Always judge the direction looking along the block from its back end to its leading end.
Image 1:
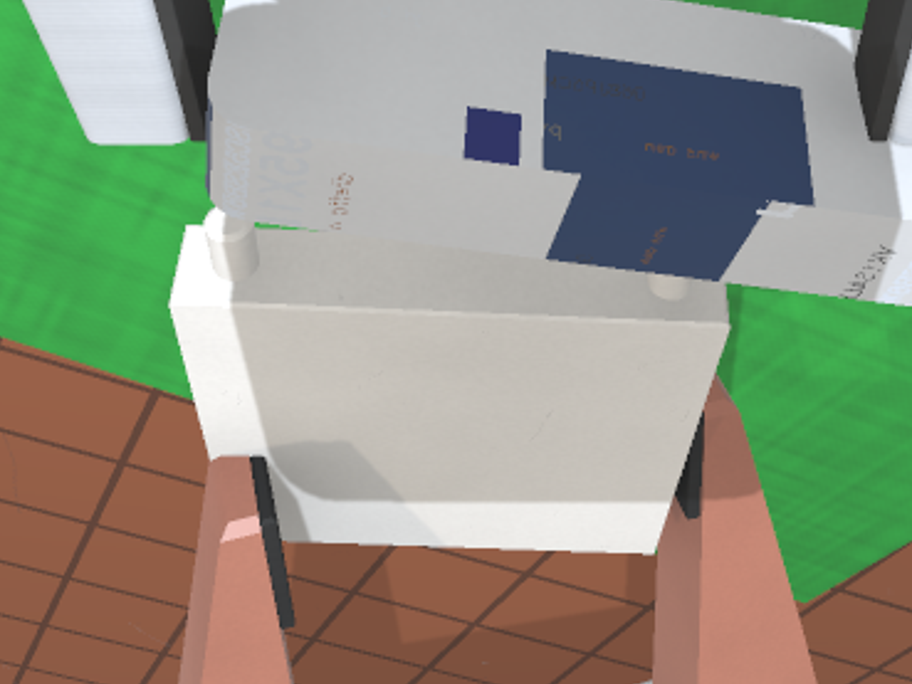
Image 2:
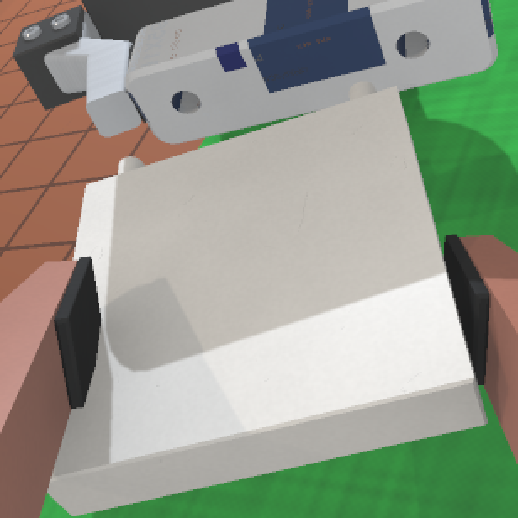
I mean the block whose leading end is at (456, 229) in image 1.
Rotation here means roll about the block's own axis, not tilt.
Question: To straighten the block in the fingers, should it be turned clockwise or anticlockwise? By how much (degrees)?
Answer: clockwise, 17°
